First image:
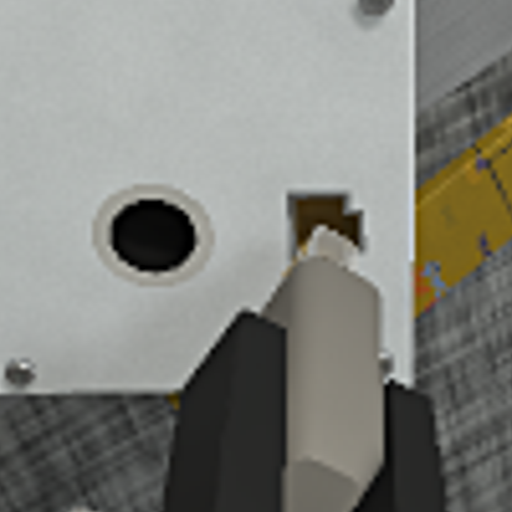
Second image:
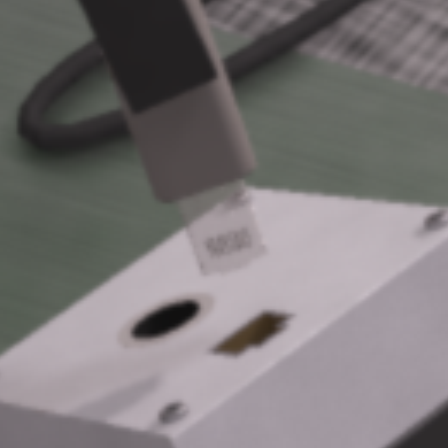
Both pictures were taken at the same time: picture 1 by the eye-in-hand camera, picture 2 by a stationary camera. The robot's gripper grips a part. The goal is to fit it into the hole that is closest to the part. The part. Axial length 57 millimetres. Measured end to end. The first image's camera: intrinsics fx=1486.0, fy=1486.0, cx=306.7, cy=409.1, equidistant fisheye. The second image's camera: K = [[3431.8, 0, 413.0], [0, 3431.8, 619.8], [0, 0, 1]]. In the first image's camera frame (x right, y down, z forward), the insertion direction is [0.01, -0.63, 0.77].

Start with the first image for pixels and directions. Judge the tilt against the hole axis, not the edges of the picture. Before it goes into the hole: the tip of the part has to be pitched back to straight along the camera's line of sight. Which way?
Toward the lens
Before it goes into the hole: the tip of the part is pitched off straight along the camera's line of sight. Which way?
Away from the lens
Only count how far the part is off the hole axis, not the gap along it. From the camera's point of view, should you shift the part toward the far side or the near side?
The far side
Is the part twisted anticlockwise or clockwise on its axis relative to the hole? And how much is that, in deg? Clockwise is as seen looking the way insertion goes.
34 degrees clockwise
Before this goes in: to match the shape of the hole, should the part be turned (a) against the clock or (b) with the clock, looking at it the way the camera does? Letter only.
a
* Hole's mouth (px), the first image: (319, 232)
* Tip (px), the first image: (317, 263)
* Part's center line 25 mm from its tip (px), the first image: (312, 356)
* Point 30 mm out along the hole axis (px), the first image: (318, 350)
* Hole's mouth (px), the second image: (251, 333)
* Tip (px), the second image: (234, 260)
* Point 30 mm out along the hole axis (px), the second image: (185, 181)
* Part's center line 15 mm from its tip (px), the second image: (206, 180)
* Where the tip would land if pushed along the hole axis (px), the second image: (262, 324)
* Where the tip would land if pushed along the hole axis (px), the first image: (317, 216)
